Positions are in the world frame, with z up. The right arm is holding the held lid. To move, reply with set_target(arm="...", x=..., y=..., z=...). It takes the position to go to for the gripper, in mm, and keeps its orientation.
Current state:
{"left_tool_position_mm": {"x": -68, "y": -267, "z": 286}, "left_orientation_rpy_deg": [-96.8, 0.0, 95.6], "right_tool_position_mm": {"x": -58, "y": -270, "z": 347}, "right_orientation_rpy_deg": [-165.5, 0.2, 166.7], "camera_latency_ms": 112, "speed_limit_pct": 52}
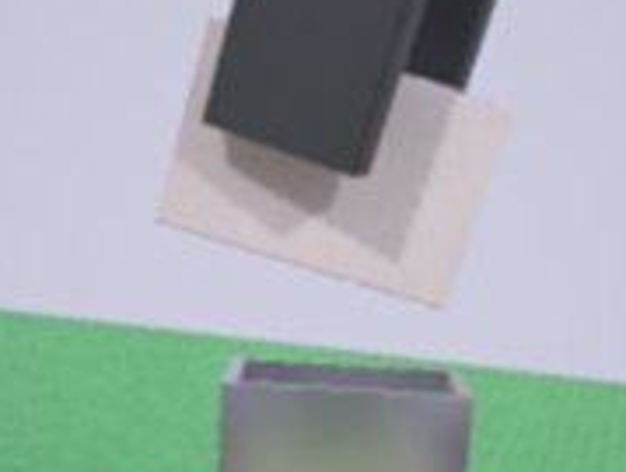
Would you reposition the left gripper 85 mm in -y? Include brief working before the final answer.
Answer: Now at {"x": -68, "y": -267, "z": 286}
Move by {"x": 0, "y": -85, "z": 0}
x: -68 + 0 = -68
y: -267 - 85 = -352
z: 286 + 0 = 286
=> set_target(arm="left", x=-68, y=-352, z=286)

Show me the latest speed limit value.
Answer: 52%
